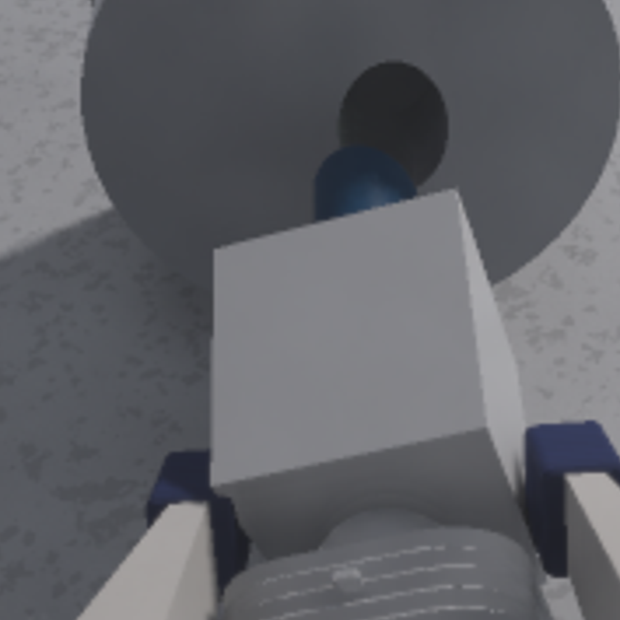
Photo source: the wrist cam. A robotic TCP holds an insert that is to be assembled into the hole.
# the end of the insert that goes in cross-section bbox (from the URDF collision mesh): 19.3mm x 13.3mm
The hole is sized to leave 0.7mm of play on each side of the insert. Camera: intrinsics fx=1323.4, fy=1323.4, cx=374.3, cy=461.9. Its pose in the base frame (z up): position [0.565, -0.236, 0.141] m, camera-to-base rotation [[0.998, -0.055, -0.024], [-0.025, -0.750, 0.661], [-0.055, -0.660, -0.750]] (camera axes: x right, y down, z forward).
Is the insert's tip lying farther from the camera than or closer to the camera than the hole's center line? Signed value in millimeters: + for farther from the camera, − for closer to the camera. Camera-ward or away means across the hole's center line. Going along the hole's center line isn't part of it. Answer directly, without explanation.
4

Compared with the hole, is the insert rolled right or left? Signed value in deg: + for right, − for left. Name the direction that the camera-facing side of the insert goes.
-14

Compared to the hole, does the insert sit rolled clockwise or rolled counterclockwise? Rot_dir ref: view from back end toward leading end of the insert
counterclockwise

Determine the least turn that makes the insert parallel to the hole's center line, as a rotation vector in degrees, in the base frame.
[-8, 0, 0]

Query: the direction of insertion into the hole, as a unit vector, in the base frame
[-0.03, 1.00, 0.00]

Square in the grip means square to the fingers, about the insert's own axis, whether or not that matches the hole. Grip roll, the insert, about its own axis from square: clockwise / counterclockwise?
counterclockwise

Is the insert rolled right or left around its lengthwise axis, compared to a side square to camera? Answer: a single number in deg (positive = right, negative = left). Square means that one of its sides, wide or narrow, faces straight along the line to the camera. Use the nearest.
-14

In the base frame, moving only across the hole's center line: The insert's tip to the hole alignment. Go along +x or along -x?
+x

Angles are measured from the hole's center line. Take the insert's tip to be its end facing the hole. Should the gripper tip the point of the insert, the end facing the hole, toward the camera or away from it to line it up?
Away from it
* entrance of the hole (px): [393, 130]
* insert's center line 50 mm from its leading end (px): [391, 526]
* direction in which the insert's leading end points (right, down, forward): [-0.06, -0.83, 0.56]
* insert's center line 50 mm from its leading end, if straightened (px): [390, 490]
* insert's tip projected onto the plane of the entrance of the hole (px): [363, 157]
